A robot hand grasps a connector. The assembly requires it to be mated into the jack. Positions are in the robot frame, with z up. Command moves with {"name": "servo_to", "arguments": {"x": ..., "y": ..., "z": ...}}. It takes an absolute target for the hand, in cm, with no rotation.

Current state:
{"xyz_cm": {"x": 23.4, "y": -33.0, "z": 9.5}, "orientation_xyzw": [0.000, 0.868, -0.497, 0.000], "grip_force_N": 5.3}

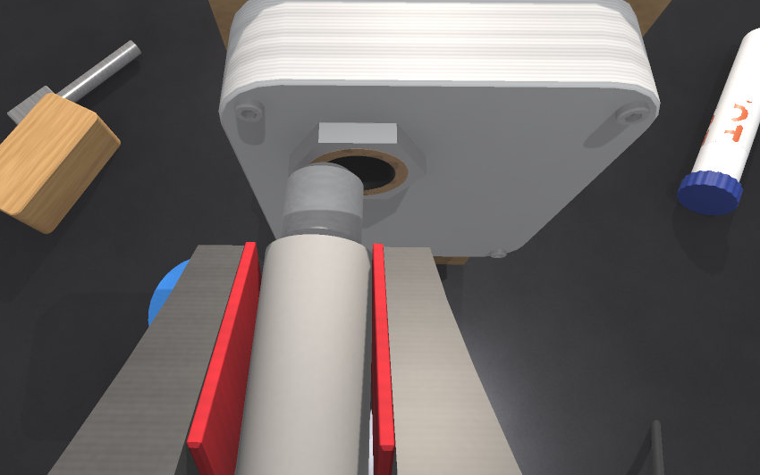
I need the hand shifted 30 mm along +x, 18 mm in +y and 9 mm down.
{"name": "servo_to", "arguments": {"x": 26.4, "y": -31.2, "z": 8.6}}
